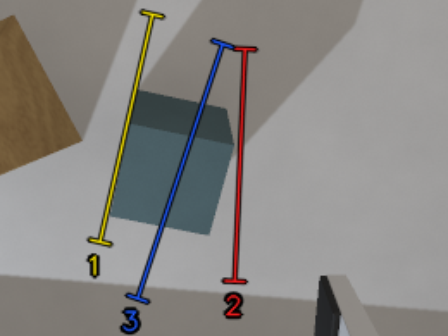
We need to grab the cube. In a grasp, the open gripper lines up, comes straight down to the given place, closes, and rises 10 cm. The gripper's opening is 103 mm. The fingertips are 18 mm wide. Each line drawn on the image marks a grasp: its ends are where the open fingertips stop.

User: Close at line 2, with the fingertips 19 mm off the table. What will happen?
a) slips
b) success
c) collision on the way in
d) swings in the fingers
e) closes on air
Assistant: a
